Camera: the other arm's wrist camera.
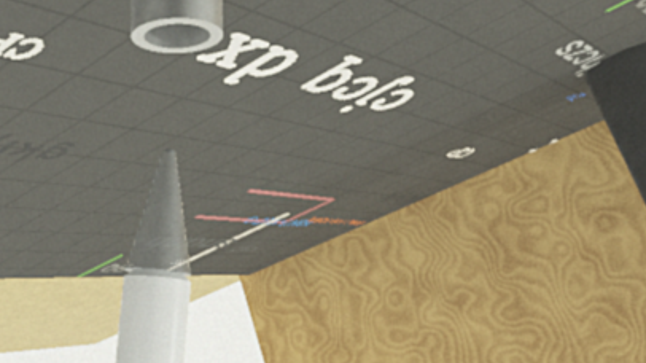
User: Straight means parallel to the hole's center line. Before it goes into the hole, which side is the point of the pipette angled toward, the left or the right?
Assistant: It's angled toward the right.
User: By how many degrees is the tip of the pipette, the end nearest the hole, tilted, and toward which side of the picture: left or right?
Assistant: 6° to the right
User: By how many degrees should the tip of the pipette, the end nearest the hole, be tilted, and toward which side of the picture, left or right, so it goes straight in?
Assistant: 6° to the left
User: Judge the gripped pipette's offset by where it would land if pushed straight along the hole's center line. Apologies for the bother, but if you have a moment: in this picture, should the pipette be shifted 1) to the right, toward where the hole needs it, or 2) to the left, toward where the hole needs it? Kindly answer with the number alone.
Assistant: 1
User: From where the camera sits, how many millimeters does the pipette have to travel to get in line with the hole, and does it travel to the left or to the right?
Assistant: 1.5 mm, to the right
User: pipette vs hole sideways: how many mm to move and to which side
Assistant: 1.5 mm, right
